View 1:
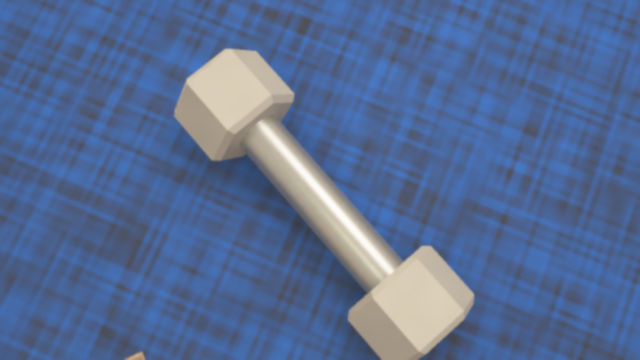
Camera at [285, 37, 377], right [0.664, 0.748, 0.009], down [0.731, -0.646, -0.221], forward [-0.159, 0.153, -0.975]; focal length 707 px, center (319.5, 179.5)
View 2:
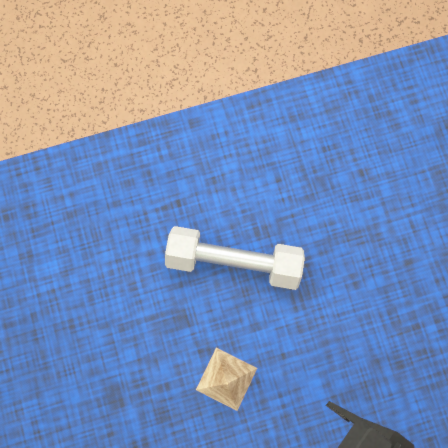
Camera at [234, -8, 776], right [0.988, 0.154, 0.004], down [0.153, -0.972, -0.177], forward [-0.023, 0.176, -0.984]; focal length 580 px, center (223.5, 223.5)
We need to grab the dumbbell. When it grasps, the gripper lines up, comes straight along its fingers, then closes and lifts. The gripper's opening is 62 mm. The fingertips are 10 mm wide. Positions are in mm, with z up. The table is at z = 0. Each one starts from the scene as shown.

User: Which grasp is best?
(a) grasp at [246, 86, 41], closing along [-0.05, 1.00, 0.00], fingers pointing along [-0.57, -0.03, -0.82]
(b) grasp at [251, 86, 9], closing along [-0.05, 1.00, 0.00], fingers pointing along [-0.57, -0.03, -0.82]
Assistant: (b)

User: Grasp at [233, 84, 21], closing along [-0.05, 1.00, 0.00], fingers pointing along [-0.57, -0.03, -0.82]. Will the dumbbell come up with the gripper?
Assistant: Yes

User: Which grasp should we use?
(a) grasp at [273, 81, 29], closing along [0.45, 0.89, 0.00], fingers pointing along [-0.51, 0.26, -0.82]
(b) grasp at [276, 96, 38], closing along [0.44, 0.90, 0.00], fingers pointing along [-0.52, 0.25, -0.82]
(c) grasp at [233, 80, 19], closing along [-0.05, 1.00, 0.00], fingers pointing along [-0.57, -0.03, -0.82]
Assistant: (c)
